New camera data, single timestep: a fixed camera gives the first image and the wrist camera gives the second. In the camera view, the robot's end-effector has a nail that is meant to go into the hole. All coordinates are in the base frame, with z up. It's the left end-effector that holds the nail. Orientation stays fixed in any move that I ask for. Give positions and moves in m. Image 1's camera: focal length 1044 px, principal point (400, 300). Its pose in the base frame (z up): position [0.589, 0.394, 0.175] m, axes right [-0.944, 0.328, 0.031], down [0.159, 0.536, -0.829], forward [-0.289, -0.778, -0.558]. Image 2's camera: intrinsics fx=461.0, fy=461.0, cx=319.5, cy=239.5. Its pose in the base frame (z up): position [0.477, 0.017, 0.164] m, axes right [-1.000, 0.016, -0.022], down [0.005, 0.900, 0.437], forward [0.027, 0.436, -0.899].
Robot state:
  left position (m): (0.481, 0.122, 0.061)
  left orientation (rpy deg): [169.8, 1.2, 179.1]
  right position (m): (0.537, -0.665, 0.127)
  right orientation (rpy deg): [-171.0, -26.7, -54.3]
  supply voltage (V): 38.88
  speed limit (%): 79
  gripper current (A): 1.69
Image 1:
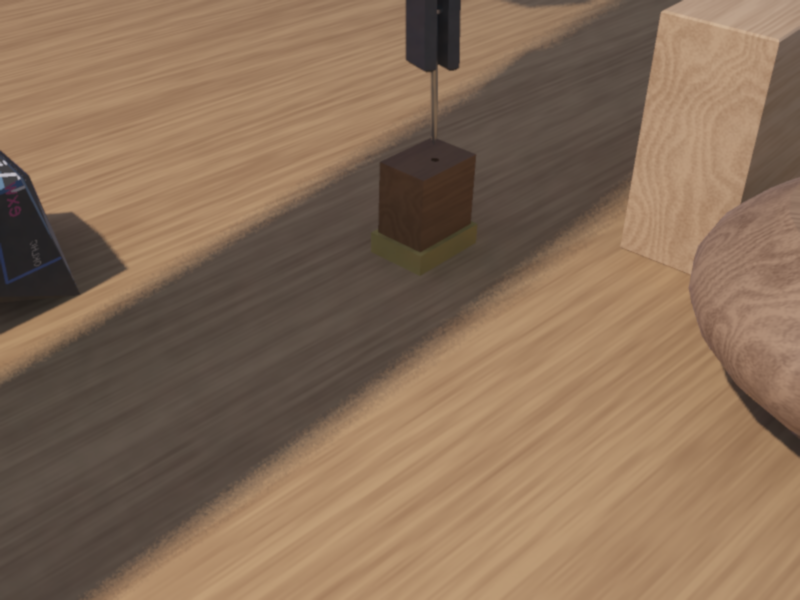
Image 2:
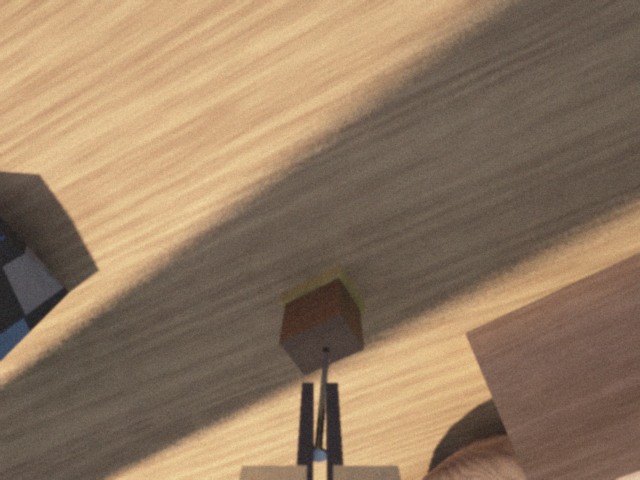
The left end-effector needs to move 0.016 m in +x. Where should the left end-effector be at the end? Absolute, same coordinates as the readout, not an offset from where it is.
(0.497, 0.122, 0.061)
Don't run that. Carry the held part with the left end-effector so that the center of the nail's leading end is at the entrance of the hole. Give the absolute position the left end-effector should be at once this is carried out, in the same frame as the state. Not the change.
(0.481, 0.125, 0.057)
